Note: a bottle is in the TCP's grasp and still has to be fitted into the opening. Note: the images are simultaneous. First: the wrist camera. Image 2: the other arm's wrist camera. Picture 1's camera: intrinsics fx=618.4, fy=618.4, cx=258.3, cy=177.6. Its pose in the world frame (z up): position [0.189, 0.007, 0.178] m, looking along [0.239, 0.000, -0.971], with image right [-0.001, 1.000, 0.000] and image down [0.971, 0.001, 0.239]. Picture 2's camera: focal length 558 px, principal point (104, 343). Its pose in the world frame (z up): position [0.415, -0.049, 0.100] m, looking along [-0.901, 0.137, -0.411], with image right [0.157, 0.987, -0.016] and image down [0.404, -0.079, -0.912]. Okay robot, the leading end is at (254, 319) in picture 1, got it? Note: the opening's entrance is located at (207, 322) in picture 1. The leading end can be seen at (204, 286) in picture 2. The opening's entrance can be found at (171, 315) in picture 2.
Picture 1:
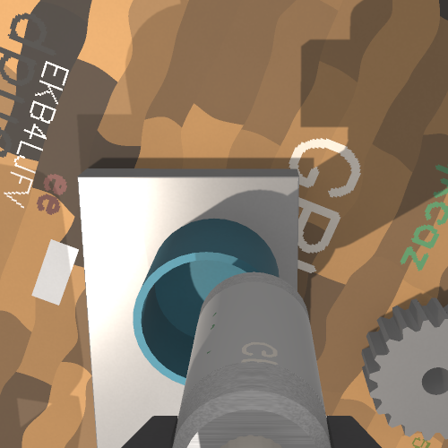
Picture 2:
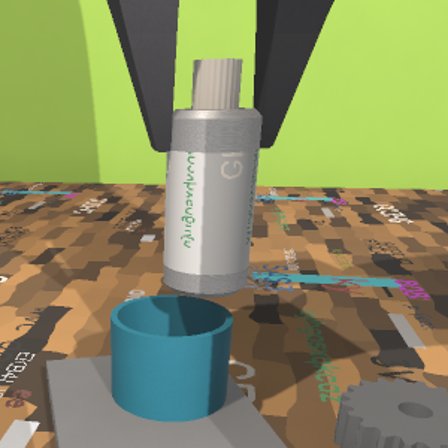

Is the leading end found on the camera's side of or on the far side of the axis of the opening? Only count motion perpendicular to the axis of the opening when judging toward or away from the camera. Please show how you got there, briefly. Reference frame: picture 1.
Picture 1: leading end at (254, 319), opening at (207, 322)
Picture 2: leading end at (204, 286), opening at (171, 315)
Let g be the gap along the axis, d the offset away from picture 1's camera, and s the offset to the right in picture 1
s ≈ 11.1 mm
In picture 1 it looks -2.4 mm out along the axis: 0.46 g + 0.89 d - 0.07 s = -2.4
In picture 2 it looks 9.2 mm out along the axis: 0.93 g - 0.36 d + 0.07 s = 9.2
Solving: g = 7.0 mm, d = -5.4 mm
=> camera's side
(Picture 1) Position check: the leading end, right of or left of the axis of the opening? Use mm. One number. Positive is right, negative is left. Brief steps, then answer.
Leading end at (254, 319), opening at (207, 322)
Gap along the axis ≈ 7.0 mm
Pushed straight in, it lands at (254, 306)
Its miss has a component of 44.7 px right
Scale that way ≈ 4.04 px/mm
Offset = 44.7 / 4.04 = 11.1 mm
=> +11.1
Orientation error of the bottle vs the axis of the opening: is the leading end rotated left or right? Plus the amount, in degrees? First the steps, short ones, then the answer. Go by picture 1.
Leading end at (254, 319)
30 mm back along its center line: (252, 393)
If it were straight, that would be at (252, 393)
The difference has a component of 0.0 px right
At about 5.3 px/mm, that's 0.0 / 5.3 = 0.0 mm
Its rear end leans asin(0.0 / 30) = 0° that way
=> 0°
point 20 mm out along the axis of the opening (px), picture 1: (200, 365)
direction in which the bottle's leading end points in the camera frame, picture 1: [0.00, -0.24, 0.97]
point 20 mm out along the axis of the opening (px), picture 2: (173, 251)
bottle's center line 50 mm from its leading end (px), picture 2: (214, 112)
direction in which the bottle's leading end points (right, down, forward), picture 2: [0.02, 0.91, 0.41]
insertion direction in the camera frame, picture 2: [0.02, 0.91, 0.41]
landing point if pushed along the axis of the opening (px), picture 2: (202, 307)
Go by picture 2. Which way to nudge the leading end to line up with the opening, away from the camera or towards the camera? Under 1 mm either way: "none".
towards
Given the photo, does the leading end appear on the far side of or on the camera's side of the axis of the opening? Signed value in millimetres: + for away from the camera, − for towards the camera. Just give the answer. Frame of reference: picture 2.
+7.7
